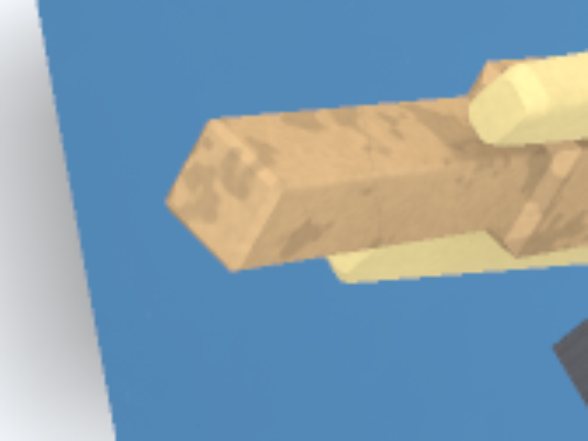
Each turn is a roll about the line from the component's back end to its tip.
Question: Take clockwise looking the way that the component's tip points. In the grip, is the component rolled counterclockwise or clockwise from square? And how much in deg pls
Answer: 17 deg clockwise
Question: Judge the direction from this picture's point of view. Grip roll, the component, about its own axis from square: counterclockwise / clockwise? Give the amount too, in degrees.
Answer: 17 deg counterclockwise
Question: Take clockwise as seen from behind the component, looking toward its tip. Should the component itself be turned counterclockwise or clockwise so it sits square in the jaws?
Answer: counterclockwise
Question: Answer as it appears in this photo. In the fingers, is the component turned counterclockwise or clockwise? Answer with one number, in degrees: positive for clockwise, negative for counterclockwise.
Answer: -17
